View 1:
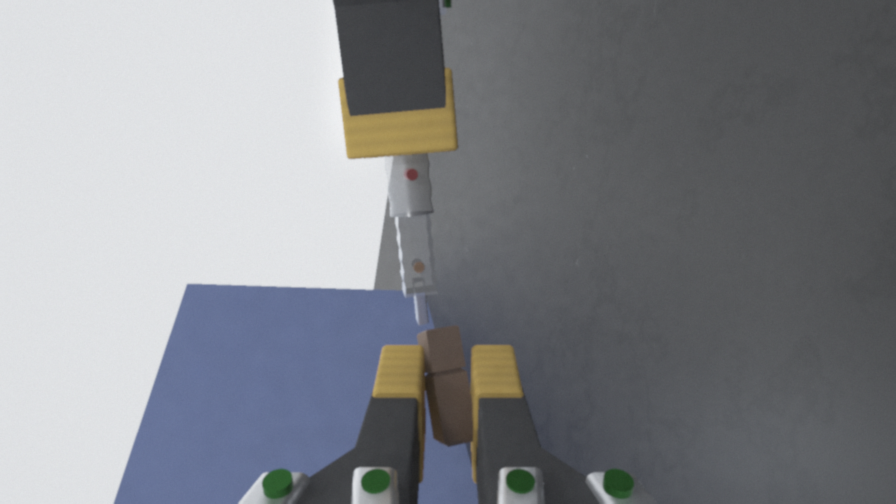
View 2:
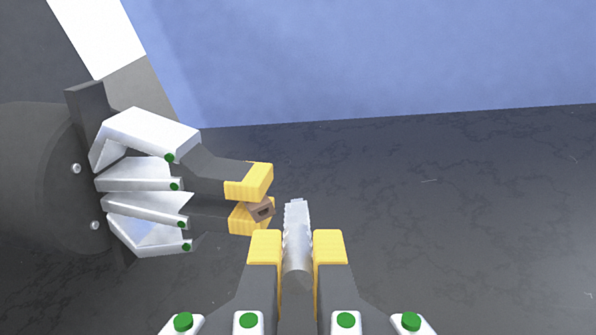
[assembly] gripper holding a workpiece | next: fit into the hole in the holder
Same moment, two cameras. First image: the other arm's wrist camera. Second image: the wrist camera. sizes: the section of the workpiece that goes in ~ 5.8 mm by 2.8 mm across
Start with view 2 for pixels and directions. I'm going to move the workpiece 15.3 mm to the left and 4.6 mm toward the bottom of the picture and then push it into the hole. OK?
Not yet. Swing the workpiece's tail end 21° to the right and 6° toward the top of the picture, pivoting on its tip. Roll it 8° anticlockwise, as seen from its tail end. Then make that move, and guide it straight in.
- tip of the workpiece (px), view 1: x=422, y=321
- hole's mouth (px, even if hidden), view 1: x=436, y=329
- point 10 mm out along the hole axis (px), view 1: x=429, y=286
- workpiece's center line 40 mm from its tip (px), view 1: x=407, y=166
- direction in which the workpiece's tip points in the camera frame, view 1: [0.09, 0.98, 0.18]
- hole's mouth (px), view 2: x=263, y=212
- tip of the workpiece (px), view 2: x=297, y=201
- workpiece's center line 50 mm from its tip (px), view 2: x=297, y=271
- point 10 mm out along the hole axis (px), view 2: x=270, y=221
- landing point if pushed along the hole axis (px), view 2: x=294, y=198
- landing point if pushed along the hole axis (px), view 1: x=424, y=334
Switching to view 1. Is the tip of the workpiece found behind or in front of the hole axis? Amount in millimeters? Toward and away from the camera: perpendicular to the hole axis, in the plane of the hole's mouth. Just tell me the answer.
behind, 15.6 mm
